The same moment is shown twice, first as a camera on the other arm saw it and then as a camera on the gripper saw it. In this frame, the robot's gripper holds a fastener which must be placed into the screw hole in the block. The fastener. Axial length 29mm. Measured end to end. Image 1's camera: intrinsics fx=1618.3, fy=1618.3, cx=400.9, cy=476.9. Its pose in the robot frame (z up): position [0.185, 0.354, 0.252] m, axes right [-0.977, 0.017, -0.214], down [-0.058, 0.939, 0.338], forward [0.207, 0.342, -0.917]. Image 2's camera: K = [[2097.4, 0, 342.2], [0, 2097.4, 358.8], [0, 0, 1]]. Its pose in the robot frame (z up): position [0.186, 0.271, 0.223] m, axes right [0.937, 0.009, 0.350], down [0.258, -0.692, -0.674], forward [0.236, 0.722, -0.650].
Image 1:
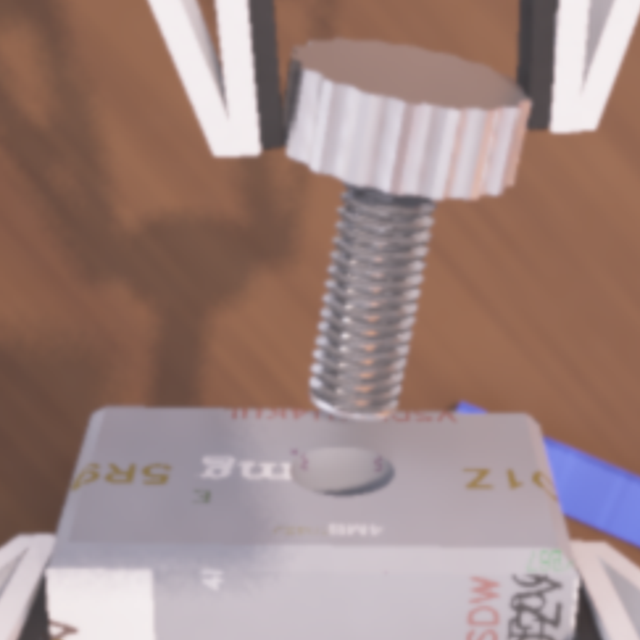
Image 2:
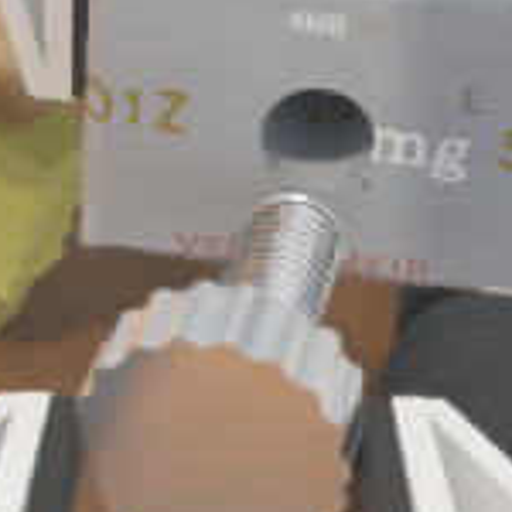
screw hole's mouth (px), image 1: (342, 471)
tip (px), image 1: (352, 402)
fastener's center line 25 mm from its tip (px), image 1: (403, 119)
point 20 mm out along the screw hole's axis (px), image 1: (347, 242)
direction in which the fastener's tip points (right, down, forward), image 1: [-0.18, 0.87, 0.45]
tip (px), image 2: (295, 234)
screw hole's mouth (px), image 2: (317, 139)
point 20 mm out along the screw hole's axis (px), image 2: (302, 284)
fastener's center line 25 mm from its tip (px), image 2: (222, 424)
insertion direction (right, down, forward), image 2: [0.04, -0.58, 0.81]
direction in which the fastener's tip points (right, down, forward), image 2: [0.18, -0.56, 0.81]
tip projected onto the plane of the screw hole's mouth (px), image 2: (298, 213)
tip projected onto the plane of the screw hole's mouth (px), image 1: (351, 435)

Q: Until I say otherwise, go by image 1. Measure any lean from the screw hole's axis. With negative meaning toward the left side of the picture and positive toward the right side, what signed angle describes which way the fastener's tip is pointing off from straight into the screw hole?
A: -8.0°

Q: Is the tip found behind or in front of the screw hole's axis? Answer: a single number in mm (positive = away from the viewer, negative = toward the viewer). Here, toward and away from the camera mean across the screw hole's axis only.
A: 6.8

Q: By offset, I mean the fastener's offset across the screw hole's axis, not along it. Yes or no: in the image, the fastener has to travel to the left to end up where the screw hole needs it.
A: Yes

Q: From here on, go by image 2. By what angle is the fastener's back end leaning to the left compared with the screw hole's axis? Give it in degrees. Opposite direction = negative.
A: 8.0
